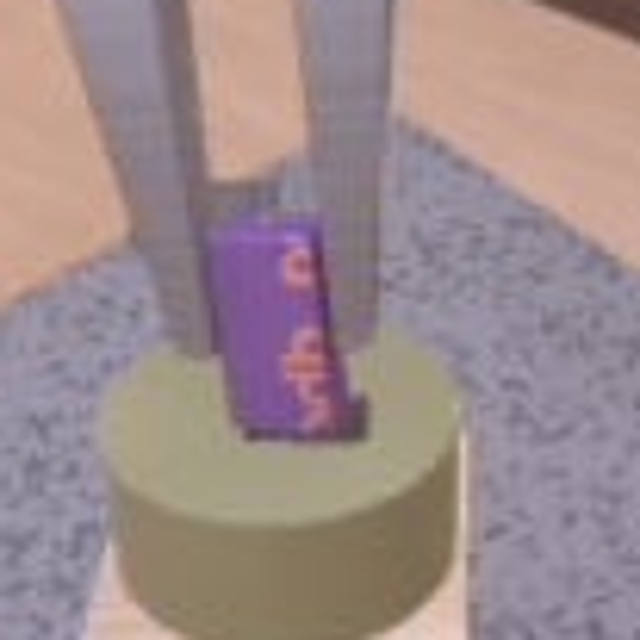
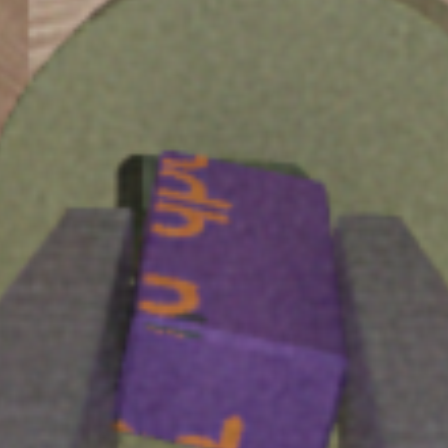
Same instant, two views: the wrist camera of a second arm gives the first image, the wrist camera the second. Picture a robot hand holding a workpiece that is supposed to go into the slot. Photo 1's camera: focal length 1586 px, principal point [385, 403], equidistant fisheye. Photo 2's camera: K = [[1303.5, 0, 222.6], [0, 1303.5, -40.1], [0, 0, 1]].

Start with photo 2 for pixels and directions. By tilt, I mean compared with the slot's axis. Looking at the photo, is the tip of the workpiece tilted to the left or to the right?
To the left.

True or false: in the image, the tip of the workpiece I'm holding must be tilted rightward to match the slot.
True

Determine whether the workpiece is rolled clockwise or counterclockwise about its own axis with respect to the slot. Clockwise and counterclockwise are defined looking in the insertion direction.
Clockwise

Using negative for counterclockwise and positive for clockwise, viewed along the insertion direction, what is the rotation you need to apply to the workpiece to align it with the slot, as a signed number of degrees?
-11°

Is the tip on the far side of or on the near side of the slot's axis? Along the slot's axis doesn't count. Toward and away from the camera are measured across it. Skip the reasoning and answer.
Near side

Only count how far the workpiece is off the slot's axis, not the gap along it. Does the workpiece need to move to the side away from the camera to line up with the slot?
Yes
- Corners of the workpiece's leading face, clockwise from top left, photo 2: [167, 153], [319, 185], [299, 264], [148, 233]
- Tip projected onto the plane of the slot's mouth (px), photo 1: [291, 424]
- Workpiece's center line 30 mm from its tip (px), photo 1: [270, 261]
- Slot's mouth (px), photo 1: [307, 417]

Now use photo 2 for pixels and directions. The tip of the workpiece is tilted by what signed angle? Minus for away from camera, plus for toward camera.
+5°
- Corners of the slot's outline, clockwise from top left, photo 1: [249, 392], [372, 394], [368, 443], [240, 442]
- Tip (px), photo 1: [291, 417]

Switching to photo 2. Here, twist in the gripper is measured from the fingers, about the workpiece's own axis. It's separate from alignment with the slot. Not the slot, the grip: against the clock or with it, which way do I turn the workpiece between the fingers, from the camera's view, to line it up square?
against

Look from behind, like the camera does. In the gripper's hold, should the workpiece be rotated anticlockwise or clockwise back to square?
It should be rotated anticlockwise by 11 degrees.
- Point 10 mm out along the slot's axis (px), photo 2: [202, 254]
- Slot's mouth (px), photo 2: [211, 221]
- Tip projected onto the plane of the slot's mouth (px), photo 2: [234, 205]
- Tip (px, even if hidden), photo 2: [233, 209]

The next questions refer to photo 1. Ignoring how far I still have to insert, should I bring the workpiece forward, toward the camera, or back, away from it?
I should bring it back.

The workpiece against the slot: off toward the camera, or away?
toward the camera
